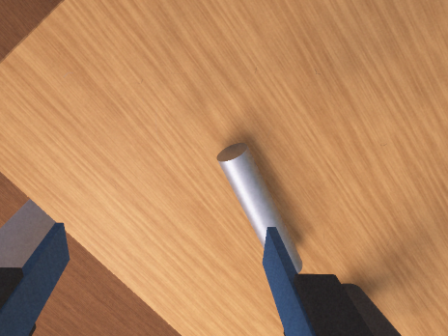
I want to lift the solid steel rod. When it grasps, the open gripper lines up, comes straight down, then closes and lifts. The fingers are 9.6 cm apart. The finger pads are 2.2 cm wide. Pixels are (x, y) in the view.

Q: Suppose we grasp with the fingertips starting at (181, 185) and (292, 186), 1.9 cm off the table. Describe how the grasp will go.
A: It slips out of the fingers as they lift.
